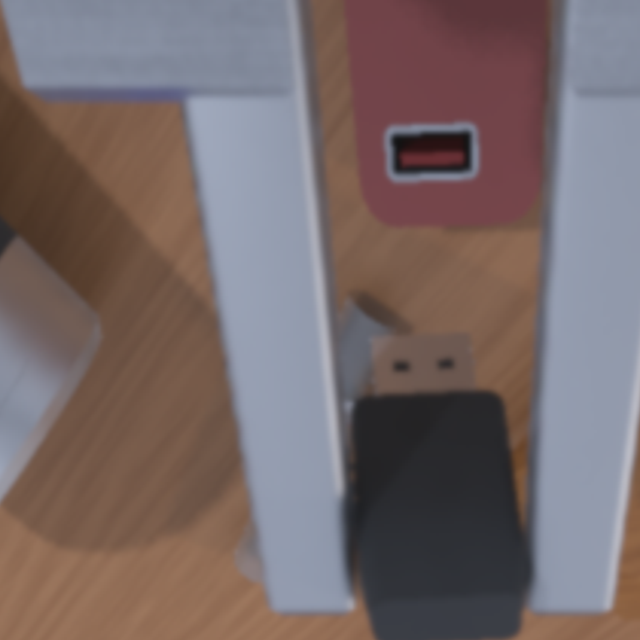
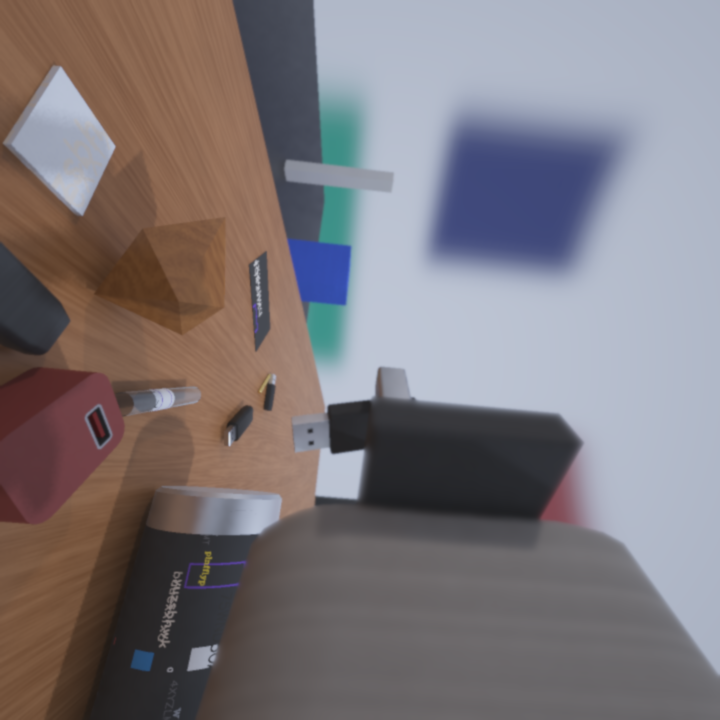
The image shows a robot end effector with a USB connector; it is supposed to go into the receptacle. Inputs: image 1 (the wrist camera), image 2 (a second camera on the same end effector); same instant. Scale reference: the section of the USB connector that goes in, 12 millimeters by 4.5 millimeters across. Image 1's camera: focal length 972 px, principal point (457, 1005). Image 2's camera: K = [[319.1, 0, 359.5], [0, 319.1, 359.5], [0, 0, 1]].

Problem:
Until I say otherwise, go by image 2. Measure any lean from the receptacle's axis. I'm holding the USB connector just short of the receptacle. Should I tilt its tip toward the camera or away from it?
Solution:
Away from the camera.
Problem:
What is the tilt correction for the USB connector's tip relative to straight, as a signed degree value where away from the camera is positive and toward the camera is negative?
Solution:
+7°
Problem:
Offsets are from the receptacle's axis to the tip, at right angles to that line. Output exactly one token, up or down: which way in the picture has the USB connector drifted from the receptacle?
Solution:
up
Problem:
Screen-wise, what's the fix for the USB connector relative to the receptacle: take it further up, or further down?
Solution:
Take it further down on the screen.
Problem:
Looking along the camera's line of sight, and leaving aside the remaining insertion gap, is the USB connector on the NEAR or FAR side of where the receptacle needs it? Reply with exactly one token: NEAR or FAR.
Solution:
FAR
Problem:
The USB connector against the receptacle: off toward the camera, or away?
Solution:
away
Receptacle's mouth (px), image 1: (432, 152)
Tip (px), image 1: (420, 351)
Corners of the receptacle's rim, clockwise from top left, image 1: (389, 132), (472, 129), (473, 172), (392, 175)
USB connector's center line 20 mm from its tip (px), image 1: (432, 468)
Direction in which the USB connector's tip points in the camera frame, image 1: [-0.08, -0.93, 0.37]
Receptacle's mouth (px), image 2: (99, 426)
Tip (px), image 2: (292, 434)
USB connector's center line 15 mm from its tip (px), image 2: (337, 428)
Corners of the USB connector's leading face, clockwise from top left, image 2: (291, 416), (294, 443), (294, 453), (291, 425)
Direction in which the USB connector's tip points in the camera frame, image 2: [-0.98, 0.09, -0.20]
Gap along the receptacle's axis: 59 mm
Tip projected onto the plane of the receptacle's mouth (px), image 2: (110, 418)
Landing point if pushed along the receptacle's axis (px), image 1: (428, 191)
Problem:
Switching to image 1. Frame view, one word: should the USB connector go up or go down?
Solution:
up
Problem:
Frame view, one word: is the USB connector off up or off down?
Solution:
down
